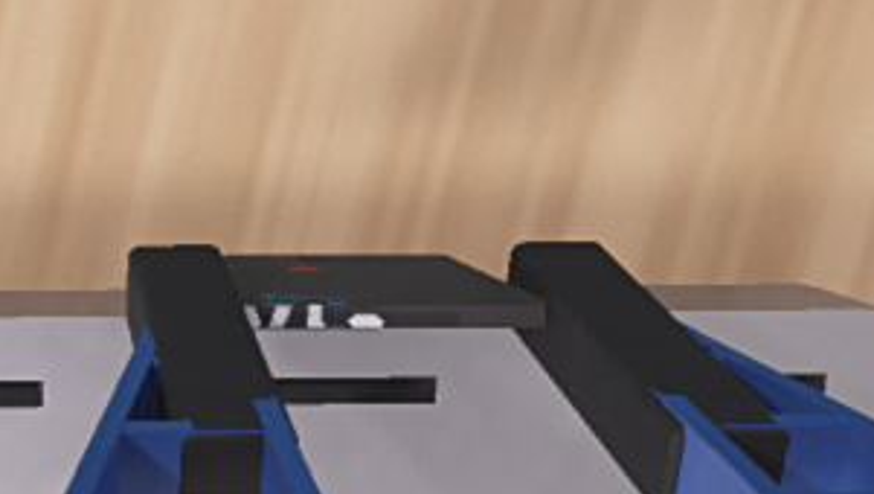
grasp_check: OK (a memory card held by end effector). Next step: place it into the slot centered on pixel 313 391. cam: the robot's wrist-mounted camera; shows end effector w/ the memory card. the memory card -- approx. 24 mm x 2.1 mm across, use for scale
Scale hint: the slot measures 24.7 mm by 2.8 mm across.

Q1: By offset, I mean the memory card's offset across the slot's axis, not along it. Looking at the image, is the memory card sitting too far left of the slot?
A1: Yes

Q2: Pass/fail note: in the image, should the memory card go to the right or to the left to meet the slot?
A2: To the right

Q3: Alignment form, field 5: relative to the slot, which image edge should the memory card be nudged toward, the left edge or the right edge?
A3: Right edge

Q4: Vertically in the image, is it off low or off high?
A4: High
